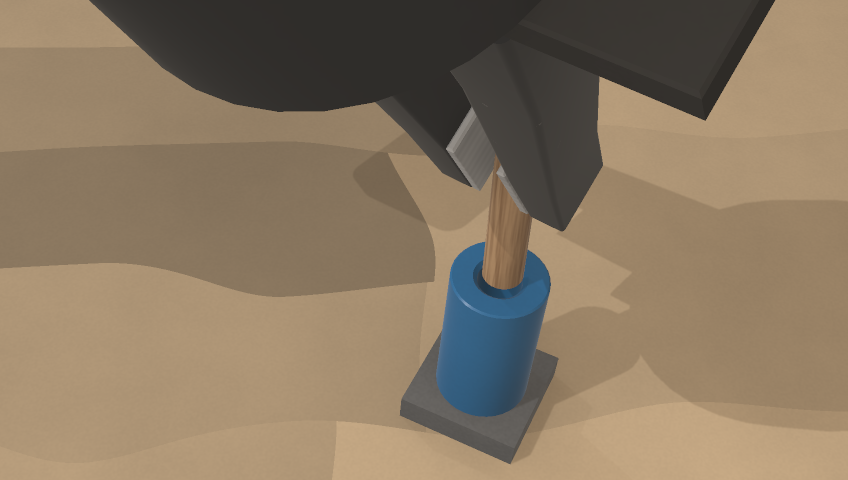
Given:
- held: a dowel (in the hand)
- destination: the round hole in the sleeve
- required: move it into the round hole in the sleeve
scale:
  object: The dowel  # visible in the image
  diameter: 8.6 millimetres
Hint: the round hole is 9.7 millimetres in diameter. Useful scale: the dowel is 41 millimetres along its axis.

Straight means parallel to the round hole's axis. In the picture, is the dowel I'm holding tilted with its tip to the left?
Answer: No

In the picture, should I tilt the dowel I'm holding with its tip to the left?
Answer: Yes

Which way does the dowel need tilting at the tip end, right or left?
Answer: Left
